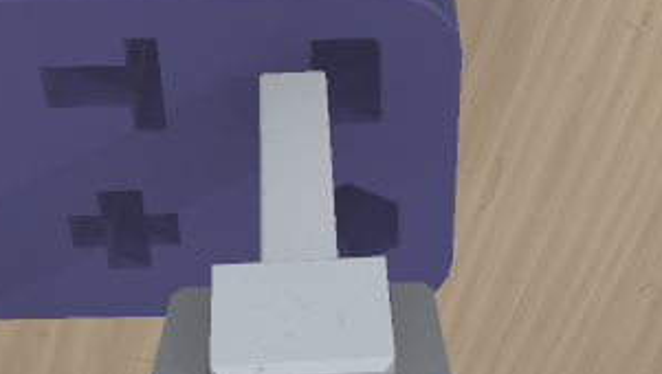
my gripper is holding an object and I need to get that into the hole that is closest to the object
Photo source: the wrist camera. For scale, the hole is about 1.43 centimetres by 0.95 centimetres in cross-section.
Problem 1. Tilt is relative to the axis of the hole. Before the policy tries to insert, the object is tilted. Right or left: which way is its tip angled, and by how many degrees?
Left, 2 degrees
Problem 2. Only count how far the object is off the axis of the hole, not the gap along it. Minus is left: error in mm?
-7 mm
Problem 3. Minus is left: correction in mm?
7 mm
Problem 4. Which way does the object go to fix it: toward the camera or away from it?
Toward the camera, 3 mm.
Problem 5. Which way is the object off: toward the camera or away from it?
Away from the camera, 3 mm.
